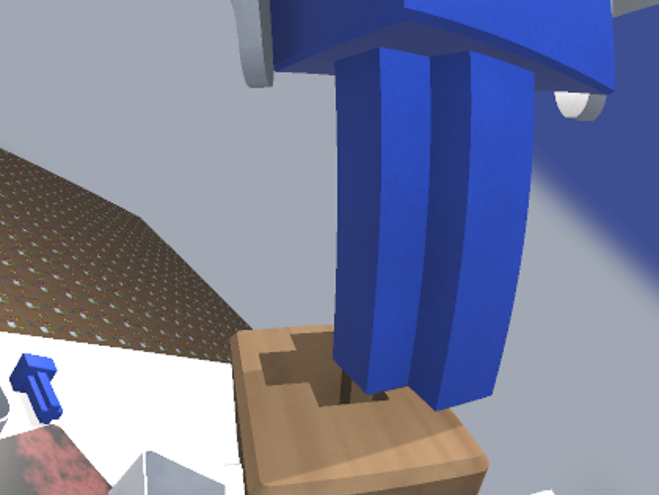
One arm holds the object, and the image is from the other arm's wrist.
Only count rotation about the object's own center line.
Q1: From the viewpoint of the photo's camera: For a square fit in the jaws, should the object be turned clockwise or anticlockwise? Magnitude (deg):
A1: Clockwise, 26°
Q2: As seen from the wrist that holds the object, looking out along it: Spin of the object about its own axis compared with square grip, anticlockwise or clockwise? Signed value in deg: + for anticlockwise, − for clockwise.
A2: +26
